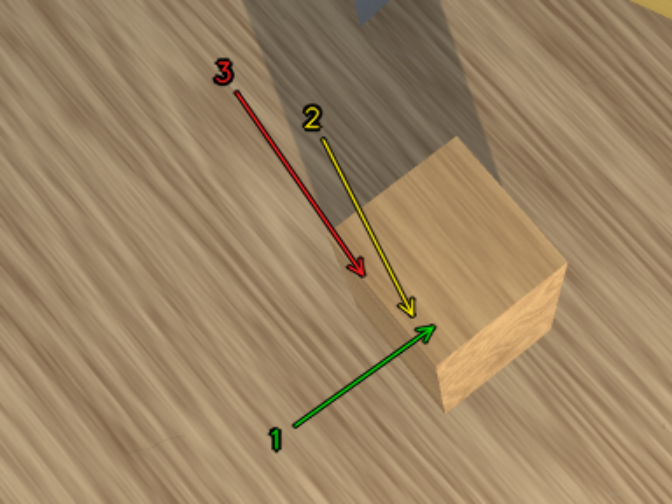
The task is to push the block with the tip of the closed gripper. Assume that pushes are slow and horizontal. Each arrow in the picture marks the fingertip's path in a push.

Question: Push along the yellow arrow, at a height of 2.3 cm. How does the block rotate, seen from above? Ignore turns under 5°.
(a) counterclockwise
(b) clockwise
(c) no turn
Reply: a
